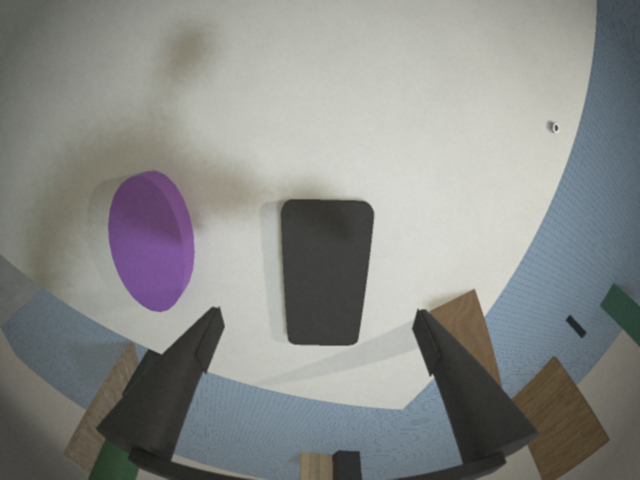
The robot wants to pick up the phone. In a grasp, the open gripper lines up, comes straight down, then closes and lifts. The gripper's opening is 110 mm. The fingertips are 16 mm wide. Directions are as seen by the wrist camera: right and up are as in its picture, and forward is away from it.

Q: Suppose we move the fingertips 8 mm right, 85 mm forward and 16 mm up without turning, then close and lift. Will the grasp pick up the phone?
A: Yes

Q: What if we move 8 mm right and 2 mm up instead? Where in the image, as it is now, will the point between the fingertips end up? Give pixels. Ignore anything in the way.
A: (333, 317)

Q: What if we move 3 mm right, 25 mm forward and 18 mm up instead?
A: (322, 282)

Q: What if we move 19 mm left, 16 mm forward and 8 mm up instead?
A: (288, 299)

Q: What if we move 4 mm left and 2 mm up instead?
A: (310, 316)
